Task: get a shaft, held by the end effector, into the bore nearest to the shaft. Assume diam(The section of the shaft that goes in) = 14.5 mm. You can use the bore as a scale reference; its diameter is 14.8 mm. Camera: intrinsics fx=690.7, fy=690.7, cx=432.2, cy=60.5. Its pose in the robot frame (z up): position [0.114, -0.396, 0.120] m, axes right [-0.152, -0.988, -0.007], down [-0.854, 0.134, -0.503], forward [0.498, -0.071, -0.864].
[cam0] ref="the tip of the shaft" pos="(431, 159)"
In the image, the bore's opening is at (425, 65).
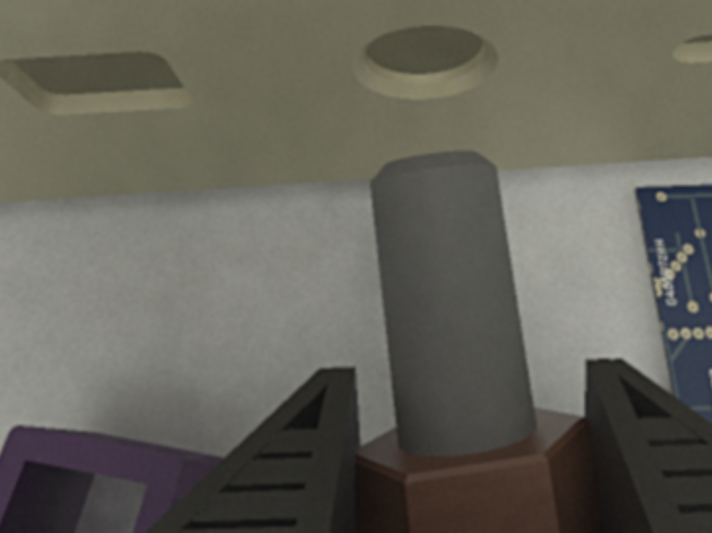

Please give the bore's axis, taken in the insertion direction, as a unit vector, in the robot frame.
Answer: [1.00, -0.09, 0.00]
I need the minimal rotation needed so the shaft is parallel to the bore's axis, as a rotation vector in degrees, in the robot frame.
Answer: [1, 15, -4]
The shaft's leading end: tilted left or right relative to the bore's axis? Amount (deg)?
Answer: left, 3.6°
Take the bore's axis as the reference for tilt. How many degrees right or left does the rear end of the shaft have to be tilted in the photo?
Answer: 3.6° left.
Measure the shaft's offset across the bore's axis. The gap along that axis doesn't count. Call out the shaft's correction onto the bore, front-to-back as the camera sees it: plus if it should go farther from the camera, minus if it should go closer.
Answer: -0.9 mm
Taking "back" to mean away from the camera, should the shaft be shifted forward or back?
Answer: forward
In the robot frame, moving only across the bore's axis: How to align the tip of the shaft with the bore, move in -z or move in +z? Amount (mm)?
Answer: +z, 0.9 mm
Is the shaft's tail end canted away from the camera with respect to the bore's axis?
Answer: yes
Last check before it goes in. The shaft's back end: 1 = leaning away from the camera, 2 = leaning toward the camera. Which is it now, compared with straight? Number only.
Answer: 1
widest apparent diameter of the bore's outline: 121 px
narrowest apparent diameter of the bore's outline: 60 px
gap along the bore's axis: 11.9 mm
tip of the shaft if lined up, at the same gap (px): (432, 156)
